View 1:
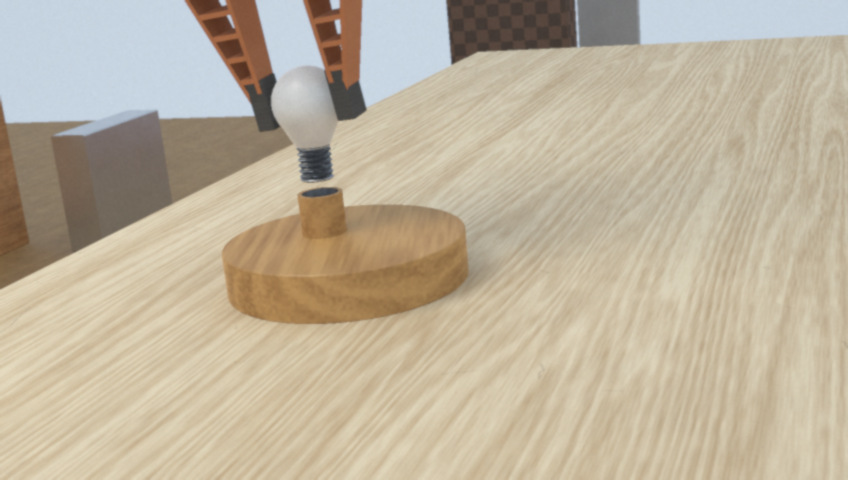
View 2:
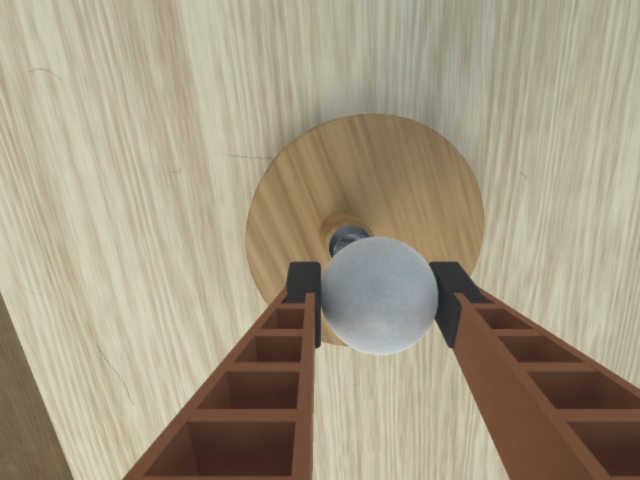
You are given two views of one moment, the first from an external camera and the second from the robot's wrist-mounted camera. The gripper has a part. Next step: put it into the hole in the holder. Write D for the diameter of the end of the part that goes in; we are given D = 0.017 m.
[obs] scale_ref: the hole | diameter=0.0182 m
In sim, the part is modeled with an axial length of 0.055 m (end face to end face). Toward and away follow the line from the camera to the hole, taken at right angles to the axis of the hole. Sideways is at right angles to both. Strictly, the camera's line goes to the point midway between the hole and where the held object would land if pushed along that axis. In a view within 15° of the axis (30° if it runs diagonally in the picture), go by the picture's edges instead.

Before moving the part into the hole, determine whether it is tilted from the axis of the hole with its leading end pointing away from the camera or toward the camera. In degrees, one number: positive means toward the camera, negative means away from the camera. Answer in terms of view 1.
+0.3
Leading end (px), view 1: [317, 178]
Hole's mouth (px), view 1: [319, 192]
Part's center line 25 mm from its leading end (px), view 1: [311, 128]
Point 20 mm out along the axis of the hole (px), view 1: [315, 152]
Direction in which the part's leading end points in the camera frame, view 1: [0.10, 0.95, 0.29]
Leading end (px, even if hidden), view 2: [352, 252]
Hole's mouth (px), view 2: [350, 246]
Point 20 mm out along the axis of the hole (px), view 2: [360, 263]
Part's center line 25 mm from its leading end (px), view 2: [367, 277]
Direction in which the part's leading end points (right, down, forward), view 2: [-0.11, -0.30, 0.95]
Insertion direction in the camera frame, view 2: [-0.11, -0.30, 0.95]
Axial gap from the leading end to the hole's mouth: 7 mm
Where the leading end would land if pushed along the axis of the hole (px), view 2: [349, 247]
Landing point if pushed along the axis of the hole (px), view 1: [319, 192]
